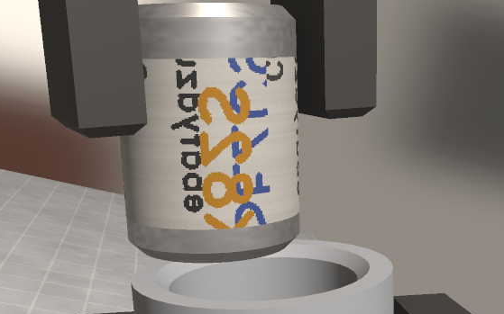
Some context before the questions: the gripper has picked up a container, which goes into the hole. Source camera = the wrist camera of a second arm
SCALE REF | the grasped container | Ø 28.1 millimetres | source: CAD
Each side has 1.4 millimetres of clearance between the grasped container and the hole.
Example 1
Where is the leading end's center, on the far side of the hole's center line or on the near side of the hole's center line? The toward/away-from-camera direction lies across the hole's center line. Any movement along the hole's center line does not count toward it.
far side
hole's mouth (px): [263, 269]
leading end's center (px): [215, 244]
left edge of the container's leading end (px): [142, 247]
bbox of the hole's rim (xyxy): [168, 246, 357, 296]
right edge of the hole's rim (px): [356, 263]
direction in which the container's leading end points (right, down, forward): [0.01, 0.96, 0.27]
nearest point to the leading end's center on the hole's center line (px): [262, 247]
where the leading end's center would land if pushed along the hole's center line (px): [217, 266]
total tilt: 1°
